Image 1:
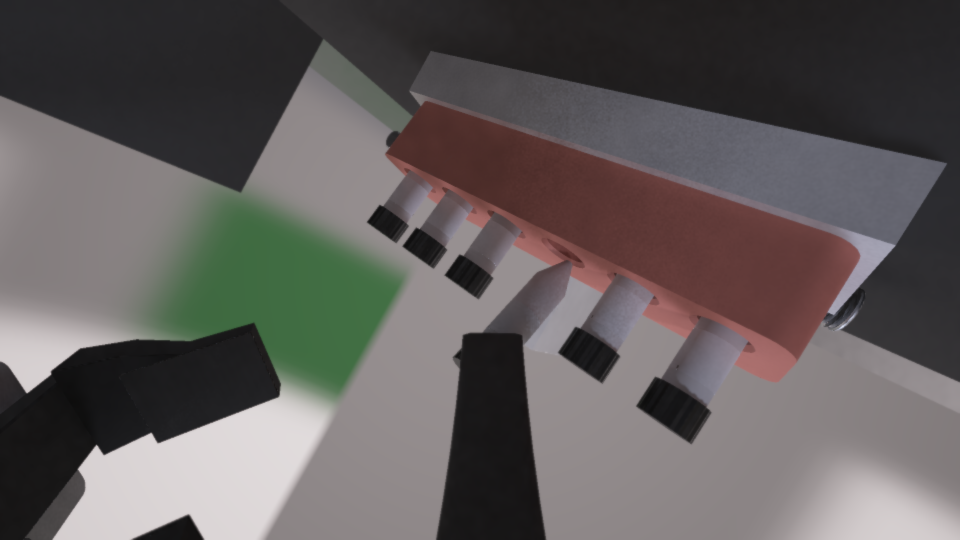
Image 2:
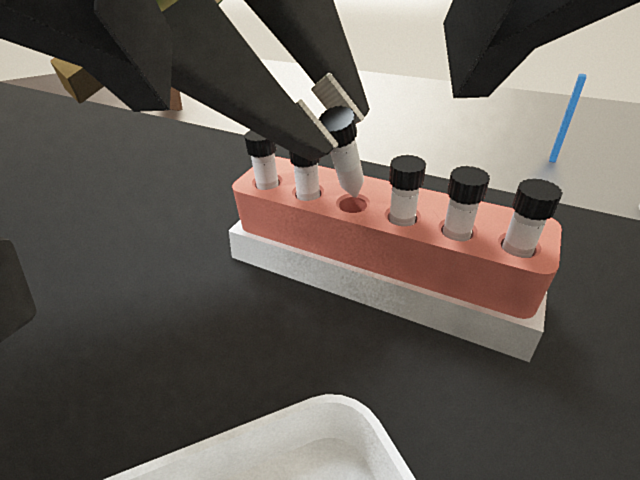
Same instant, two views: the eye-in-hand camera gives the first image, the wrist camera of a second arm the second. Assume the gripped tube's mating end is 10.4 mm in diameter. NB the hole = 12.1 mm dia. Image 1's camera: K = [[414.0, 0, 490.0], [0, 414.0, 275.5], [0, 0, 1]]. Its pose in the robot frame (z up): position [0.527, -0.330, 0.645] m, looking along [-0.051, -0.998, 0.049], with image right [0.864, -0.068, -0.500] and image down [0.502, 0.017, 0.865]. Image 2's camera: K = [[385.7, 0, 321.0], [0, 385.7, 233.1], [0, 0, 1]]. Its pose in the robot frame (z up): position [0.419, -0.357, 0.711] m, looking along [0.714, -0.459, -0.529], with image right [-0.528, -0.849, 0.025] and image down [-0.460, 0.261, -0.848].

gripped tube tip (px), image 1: [568, 263]
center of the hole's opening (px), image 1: [562, 253]
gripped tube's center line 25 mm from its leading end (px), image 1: [515, 324]
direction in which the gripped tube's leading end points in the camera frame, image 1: [0.65, -0.67, 0.37]
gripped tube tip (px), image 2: [355, 195]
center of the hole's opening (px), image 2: [352, 202]
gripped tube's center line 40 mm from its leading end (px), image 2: [337, 124]
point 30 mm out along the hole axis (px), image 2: [353, 138]
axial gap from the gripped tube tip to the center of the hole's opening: 1 mm
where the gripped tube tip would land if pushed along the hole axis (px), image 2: [355, 196]
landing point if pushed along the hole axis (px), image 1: [570, 261]
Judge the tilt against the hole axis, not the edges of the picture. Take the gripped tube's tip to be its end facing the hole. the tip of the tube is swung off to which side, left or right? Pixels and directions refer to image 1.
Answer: right
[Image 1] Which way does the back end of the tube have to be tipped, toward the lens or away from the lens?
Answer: Away from the lens
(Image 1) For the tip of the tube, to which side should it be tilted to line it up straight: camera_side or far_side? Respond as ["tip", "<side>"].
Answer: ["tip", "camera_side"]
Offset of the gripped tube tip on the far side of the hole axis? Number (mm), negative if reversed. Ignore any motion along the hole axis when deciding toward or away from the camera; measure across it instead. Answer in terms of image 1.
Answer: 4
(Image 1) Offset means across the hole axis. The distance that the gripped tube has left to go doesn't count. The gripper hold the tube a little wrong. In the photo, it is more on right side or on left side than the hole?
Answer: Right side
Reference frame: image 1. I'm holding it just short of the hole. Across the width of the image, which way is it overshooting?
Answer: To the right.
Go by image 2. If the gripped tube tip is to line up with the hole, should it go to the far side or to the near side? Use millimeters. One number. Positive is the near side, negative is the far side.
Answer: 5
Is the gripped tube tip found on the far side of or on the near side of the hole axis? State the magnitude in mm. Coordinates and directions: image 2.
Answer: far side, 5 mm
